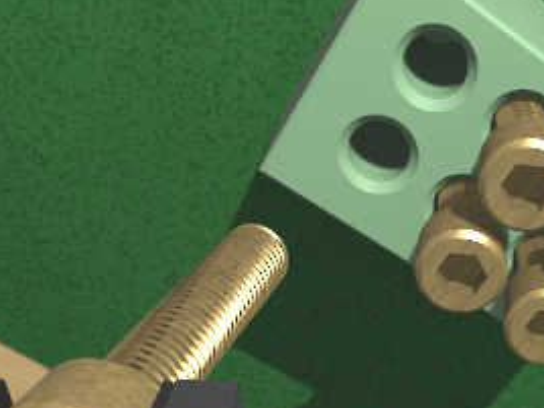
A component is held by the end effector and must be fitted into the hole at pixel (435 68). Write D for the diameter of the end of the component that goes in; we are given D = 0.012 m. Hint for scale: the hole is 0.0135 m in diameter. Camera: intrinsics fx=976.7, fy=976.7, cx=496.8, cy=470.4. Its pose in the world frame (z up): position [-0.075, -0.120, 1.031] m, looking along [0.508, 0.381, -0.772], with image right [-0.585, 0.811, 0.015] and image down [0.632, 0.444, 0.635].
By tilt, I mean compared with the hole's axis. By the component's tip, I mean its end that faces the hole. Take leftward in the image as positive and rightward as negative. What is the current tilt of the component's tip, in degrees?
-9°
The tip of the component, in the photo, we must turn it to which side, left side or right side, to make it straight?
left
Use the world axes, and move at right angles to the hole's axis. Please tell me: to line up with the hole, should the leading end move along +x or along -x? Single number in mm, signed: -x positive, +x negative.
+31.7
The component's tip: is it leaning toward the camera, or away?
away
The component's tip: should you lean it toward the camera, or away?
toward
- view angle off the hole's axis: 17 degrees
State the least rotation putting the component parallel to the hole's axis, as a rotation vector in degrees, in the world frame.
[-10, 0, 0]
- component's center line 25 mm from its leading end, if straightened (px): (229, 328)
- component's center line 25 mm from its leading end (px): (206, 313)
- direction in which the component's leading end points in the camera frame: [0.12, -0.55, 0.83]
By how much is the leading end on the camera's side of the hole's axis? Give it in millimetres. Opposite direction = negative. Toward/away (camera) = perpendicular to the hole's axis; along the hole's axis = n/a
-26.2
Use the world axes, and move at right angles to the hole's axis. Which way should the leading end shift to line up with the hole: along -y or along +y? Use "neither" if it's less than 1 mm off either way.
+y
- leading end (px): (257, 254)
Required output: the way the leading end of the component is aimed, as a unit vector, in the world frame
[0.01, 0.17, -0.99]
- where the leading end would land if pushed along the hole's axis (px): (295, 152)
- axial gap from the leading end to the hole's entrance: 47.2 mm
